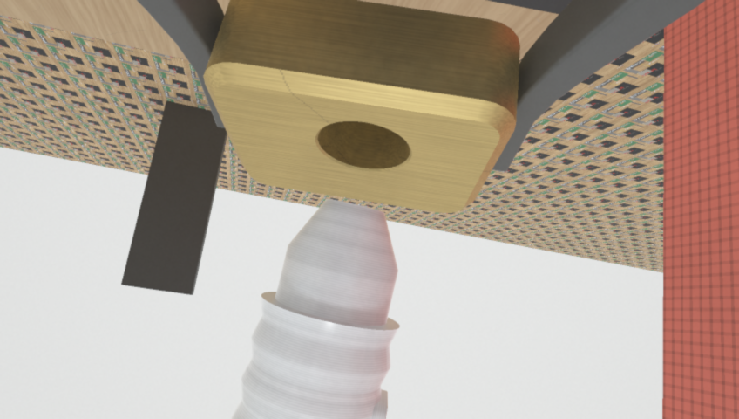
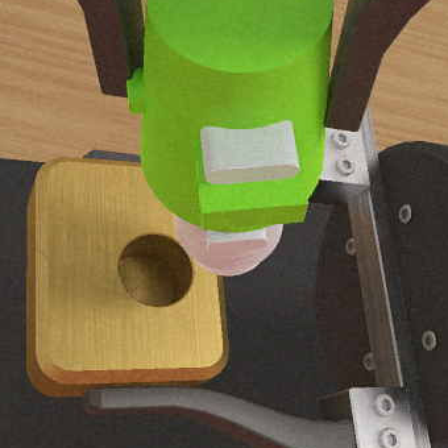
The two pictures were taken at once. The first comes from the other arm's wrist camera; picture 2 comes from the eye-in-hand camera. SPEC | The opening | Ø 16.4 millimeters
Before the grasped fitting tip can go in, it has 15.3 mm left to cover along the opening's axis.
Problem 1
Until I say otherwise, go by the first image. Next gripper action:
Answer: Tilt the grasped fitting's tail end 3° to the right and 19° nearer to the camera, pivoting on its leading end. Move the grasped fitting 10.5 mm further from the camera. Then slide it straight in.

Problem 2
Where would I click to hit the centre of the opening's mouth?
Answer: (363, 148)

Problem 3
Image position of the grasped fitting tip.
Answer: (355, 206)

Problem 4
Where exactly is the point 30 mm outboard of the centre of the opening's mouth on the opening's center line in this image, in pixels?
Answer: (331, 318)

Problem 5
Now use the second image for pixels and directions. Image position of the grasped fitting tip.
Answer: (227, 252)

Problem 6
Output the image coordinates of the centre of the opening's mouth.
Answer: (157, 269)

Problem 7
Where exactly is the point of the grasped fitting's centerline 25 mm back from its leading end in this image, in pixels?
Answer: (230, 196)

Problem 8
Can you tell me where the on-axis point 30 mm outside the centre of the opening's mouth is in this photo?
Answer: (201, 217)

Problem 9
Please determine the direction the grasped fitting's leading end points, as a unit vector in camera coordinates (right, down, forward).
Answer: [-0.04, 0.43, 0.90]

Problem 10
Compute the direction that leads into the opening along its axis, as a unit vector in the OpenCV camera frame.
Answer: [-0.36, 0.37, 0.86]

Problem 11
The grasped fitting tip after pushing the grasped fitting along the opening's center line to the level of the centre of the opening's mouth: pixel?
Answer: (203, 275)

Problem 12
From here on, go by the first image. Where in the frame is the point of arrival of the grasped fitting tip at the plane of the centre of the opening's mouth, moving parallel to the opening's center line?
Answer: (371, 116)

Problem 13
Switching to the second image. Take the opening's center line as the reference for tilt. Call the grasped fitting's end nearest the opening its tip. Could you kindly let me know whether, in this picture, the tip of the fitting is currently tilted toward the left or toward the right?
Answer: The tip is tilted toward the right.

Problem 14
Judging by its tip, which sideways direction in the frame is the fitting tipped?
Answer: Right
